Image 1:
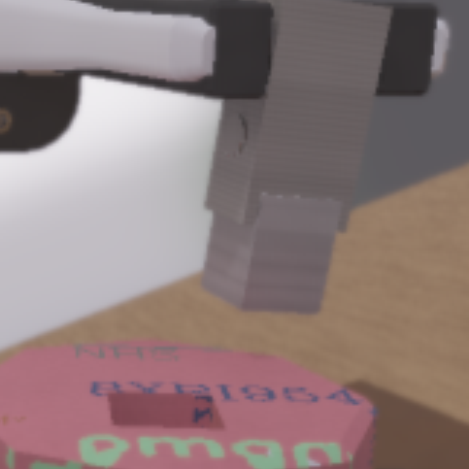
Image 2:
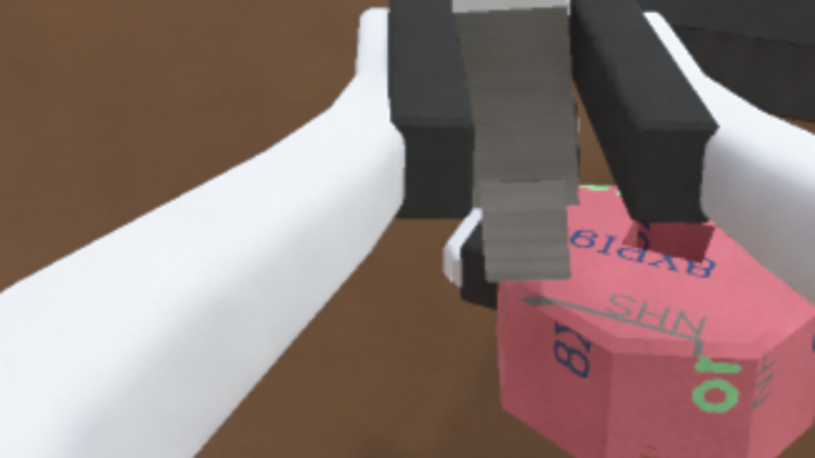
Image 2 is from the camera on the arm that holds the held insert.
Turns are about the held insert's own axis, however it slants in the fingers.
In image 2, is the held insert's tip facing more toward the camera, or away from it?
Away
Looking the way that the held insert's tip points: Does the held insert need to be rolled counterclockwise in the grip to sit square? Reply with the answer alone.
Yes
